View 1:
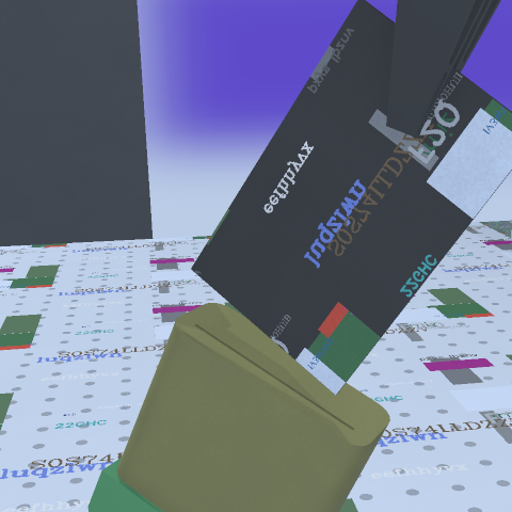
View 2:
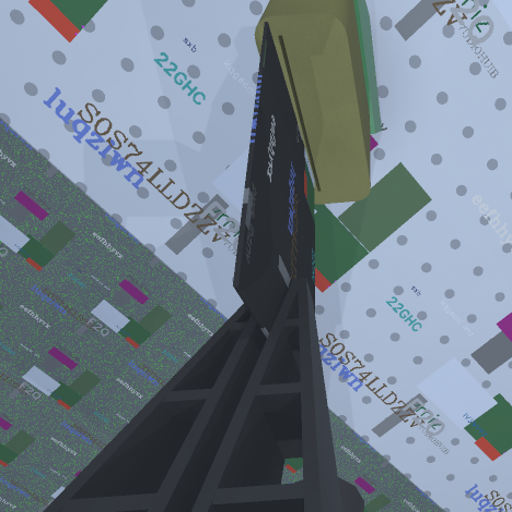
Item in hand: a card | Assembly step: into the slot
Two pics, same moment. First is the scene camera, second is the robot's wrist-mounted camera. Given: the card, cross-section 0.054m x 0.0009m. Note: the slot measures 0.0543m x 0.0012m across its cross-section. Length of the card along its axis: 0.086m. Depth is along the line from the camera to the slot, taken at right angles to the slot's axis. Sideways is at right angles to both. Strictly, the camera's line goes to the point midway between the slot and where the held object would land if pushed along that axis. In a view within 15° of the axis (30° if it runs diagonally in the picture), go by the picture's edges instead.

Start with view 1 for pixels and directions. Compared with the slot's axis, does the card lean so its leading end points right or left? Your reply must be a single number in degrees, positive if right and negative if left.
-9
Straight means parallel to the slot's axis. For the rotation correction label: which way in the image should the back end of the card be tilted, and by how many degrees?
Left, 9°
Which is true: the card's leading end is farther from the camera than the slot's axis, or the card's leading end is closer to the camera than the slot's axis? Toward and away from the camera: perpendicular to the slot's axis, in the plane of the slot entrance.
farther
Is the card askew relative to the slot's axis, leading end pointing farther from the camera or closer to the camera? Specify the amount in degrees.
0°
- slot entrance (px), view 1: [272, 375]
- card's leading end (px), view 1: [262, 330]
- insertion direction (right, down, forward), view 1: [-0.38, 0.81, 0.45]
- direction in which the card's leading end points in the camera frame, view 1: [-0.52, 0.73, 0.44]
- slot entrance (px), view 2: [302, 123]
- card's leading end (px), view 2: [293, 113]
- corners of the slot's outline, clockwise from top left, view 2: [279, 39], [283, 39], [320, 188], [317, 189]
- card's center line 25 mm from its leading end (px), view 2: [291, 166]
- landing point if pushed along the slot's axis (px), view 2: [296, 99]
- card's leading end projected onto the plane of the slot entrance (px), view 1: [249, 359]
